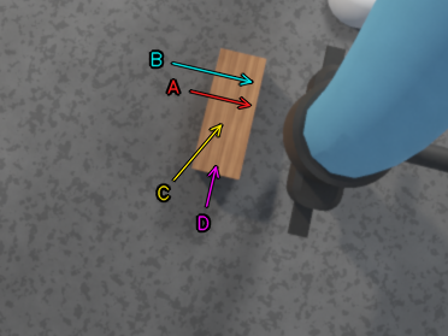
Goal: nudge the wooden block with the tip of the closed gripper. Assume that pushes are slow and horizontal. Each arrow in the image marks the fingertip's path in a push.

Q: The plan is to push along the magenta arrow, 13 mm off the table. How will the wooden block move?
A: It slides along with almost no turn.

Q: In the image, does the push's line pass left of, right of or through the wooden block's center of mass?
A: Through it

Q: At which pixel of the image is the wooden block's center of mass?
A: [229, 115]

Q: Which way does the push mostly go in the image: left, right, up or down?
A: up

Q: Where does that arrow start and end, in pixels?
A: From [206, 206] to [215, 167]
